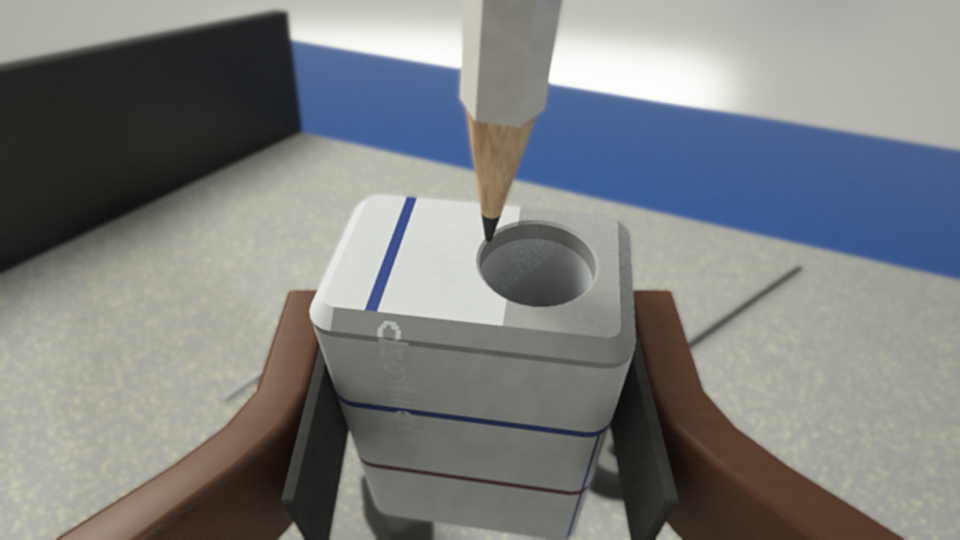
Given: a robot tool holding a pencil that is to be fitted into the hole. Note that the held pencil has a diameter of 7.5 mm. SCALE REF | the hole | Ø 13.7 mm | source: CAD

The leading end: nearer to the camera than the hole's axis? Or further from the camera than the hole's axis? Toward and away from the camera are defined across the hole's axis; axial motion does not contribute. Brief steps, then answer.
Leading end at (488, 239), hole at (537, 260)
Gap along the axis ≈ 5.0 mm
Pushed straight in, it lands at (488, 271)
Its miss has a component of 13.3 px nearer to the camera
Scale that way ≈ 6.17 px/mm
Offset = 13.3 / 6.17 = 2.2 mm
=> nearer
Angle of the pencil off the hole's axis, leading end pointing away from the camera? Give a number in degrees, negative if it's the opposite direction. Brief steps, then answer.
If it were straight, the pencil would be seen about 47° from end-on
It's seen about 46° from end-on
Its back end leans 47 - 46 = 1° nearer to the camera, so its leading end points further from the camera
=> +1
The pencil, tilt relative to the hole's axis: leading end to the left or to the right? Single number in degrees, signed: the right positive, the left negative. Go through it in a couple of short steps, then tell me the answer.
Leading end at (488, 239)
20 mm back along its center line: (505, 67)
If it were straight, that would be at (490, 64)
The difference has a component of 15.6 px to the right
At about 12.04 px/mm, that's 15.6 / 12.04 = 1.3 mm
Its back end leans asin(1.3 / 20) = 4° that way, so its leading end points to the left
=> -4
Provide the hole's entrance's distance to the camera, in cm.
6.7 cm
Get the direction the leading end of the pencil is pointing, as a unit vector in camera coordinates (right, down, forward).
[-0.06, 0.67, 0.74]
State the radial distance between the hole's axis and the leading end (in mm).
6.0
